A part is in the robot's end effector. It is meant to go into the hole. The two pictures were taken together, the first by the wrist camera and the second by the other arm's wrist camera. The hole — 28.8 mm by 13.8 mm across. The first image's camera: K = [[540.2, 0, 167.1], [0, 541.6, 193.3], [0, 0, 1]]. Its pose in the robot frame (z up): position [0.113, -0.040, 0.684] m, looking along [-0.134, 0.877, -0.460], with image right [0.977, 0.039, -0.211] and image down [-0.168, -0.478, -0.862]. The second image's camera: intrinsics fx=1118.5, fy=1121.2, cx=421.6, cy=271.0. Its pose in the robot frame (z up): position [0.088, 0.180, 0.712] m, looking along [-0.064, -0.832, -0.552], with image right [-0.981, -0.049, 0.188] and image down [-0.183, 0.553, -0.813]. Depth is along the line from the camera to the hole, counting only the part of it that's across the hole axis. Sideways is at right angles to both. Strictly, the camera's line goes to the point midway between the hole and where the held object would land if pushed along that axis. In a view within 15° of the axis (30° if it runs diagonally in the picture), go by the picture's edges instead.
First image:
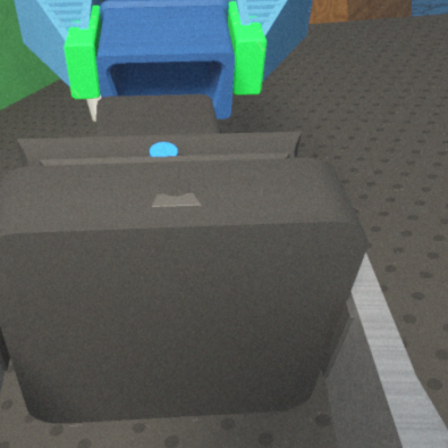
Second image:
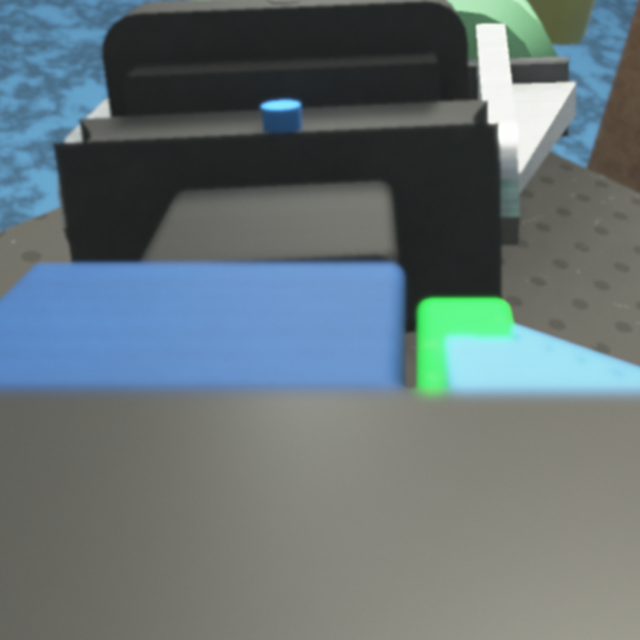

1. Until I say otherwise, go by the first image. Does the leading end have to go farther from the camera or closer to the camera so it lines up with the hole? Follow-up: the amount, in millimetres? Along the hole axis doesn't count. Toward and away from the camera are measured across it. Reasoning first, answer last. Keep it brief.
The first image: leading end at (154, 116), hole at (166, 88)
The second image: leading end at (270, 312), hole at (222, 361)
Let g be the gap along the axis, d the offset away from the first image's camera, and s the offset to the right in the first image
s ≈ -3.0 mm
In the first image it looks 6.5 mm out along the axis: 0.53 g + 0.85 d + 0.02 s = 6.5
In the second image it looks 6.6 mm out along the axis: 0.44 g - 0.82 d - 0.38 s = 6.6
Solving: g = 12.4 mm, d = 0.0 mm
Answer: 0.0 mm
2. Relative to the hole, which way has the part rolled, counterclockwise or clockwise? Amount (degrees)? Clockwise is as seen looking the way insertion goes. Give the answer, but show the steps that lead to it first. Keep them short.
Across its leading end, its midline runs from (102, 117) to (206, 115)
Matched to the hole, that would run from (102, 119) to (206, 113)
So it's rolled about 2° clockwise
Answer: Clockwise, 2°
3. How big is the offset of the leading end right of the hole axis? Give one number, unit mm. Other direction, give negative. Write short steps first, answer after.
Leading end at (154, 116), hole at (166, 88)
Gap along the axis ≈ 12.5 mm
Pushed straight in, it lands at (154, 88)
Its miss has a component of 11.6 px left
Scale that way ≈ 3.82 px/mm
Offset = 11.6 / 3.82 = 3.0 mm
Answer: -3.0
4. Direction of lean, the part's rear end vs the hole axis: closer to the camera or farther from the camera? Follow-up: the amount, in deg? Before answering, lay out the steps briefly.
Leading end at (154, 116)
50 mm back along its center line: (168, 274)
If it were straight, that would be at (154, 279)
The difference has a component of 3.9 px closer to the camera
At about 3.58 px/mm, that's 3.9 / 3.58 = 1.1 mm
Its rear end leans asin(1.1 / 50) = 1° that way, so its leading end points farther from the camera
Answer: Closer, 1°
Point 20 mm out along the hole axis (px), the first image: (167, 134)
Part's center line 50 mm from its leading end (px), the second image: (296, 181)
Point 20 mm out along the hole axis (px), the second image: (252, 288)
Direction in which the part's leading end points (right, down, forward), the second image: [0.05, 0.35, -0.94]
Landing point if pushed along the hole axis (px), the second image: (254, 360)
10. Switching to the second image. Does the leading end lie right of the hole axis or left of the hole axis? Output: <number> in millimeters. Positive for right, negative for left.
2.8
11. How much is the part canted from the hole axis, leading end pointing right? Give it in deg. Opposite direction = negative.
3
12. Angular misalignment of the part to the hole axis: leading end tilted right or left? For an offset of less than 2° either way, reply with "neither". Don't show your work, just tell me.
Right
